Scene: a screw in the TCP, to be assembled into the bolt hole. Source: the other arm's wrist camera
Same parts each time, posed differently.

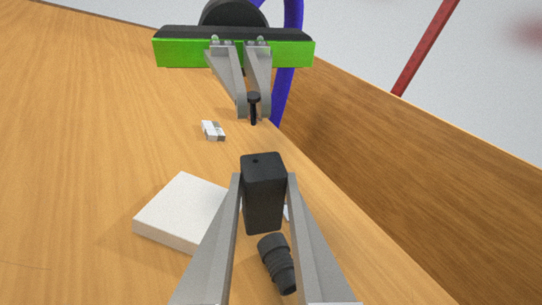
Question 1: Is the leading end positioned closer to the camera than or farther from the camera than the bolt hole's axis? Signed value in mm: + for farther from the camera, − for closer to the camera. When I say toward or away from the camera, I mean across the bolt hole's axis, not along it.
0.1
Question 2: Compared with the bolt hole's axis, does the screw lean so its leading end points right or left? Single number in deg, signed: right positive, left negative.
1.0
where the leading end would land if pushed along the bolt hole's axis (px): (253, 161)
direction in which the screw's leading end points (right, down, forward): [-0.04, 0.70, 0.72]

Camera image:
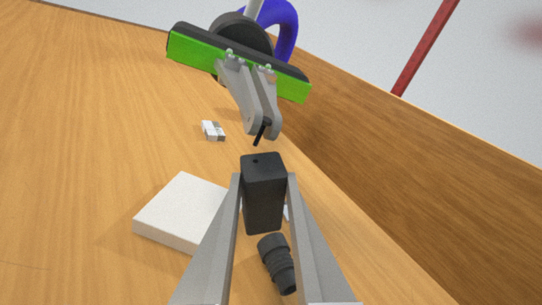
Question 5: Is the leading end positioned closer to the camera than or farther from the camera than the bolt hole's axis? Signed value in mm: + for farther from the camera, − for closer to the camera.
3.1
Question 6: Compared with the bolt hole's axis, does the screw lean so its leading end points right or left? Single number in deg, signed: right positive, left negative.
-20.5
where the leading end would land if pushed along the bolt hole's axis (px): (254, 157)
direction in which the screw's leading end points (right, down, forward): [-0.39, 0.78, 0.48]

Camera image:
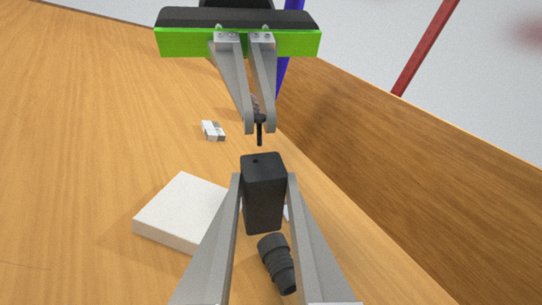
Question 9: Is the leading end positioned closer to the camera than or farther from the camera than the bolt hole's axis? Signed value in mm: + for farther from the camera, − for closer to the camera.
-0.6
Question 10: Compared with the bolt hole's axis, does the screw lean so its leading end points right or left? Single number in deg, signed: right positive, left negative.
2.0
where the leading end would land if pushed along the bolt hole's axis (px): (259, 161)
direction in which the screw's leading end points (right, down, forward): [-0.01, 0.83, 0.56]

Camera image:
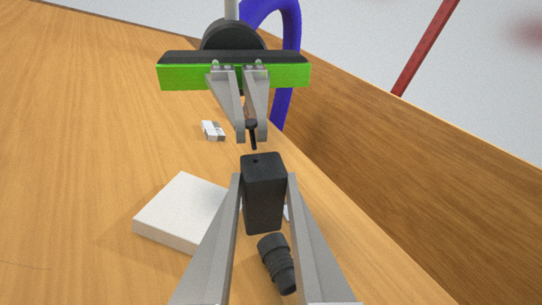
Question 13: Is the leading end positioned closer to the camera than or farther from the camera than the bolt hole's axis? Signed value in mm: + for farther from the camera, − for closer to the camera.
-2.5
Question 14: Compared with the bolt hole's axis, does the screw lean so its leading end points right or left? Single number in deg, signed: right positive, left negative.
7.5
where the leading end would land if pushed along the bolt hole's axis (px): (254, 163)
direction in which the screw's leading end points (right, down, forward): [0.08, 0.76, 0.64]

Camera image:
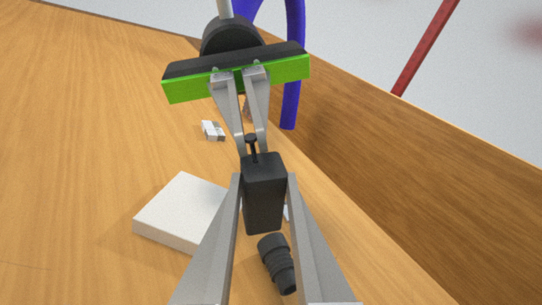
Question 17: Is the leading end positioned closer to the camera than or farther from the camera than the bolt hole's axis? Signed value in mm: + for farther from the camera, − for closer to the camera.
0.0
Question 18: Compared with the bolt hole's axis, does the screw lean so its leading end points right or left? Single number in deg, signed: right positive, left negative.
9.7
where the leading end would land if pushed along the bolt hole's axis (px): (255, 161)
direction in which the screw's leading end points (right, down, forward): [0.12, 0.76, 0.64]

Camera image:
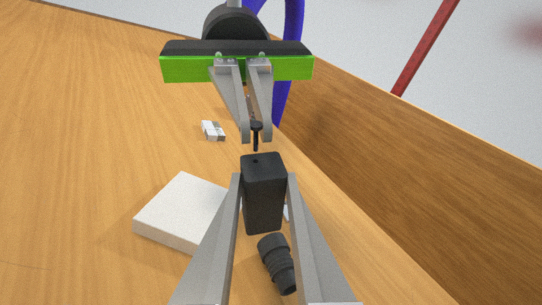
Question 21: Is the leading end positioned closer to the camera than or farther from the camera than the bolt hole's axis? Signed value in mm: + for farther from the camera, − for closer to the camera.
0.0
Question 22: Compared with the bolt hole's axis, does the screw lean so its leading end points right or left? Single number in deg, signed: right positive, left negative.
0.0
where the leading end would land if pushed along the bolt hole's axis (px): (255, 161)
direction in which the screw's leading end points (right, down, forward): [-0.05, 0.78, 0.62]

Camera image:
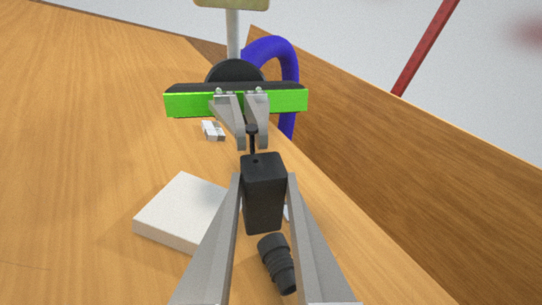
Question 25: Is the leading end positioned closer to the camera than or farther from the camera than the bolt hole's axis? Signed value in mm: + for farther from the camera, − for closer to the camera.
-1.5
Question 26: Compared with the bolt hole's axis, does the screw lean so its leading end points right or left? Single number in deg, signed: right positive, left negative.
1.7
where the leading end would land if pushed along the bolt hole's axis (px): (252, 162)
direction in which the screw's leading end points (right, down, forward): [-0.02, 0.76, 0.65]

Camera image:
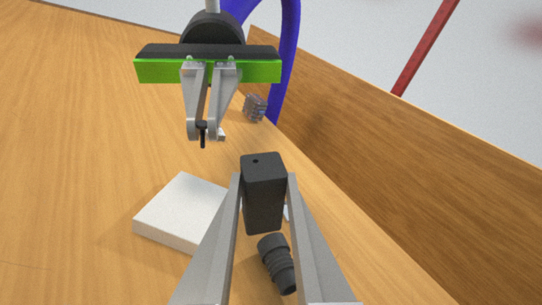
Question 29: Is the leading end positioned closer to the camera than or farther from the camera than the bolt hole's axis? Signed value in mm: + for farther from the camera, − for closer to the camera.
16.4
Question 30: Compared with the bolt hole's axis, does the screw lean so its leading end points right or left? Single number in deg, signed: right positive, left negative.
-6.3
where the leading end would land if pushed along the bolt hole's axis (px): (202, 147)
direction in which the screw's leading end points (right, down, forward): [-0.16, 0.78, 0.61]
